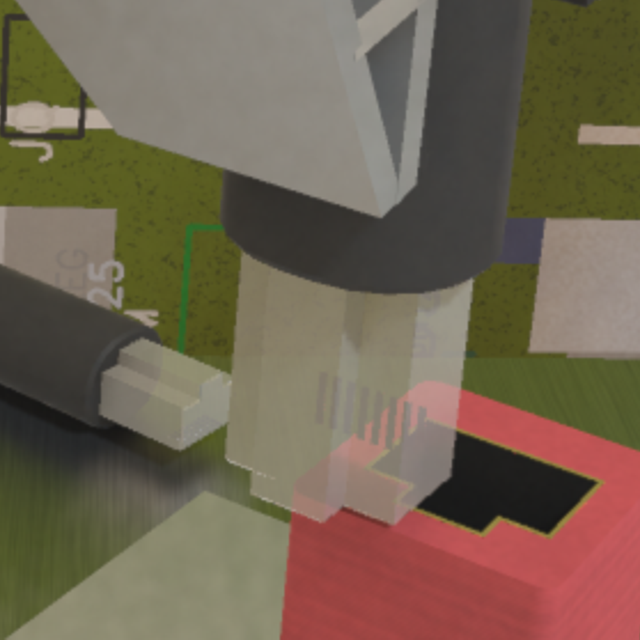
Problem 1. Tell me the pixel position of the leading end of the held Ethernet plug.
(337, 471)
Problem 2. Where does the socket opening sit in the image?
(484, 475)
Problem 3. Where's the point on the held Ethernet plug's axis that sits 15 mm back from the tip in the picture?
(360, 238)
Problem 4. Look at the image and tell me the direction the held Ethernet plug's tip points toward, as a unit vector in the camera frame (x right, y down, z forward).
[-0.11, 0.96, 0.27]
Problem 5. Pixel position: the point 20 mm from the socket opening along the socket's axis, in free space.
(521, 176)
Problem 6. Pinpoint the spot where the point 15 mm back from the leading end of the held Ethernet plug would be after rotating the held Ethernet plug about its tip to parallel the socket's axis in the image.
(360, 239)
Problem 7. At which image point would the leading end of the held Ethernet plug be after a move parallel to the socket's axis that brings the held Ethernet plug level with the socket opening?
(334, 500)
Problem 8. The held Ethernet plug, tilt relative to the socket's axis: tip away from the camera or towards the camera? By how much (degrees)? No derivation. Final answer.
Towards, 1°
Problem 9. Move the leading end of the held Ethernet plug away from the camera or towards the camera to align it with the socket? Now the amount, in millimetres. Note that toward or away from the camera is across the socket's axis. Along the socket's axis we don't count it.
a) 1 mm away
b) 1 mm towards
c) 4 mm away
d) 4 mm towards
c
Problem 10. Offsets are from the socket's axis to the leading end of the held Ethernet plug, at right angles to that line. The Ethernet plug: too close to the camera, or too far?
Too close
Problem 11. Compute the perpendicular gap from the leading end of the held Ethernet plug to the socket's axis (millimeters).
10 mm
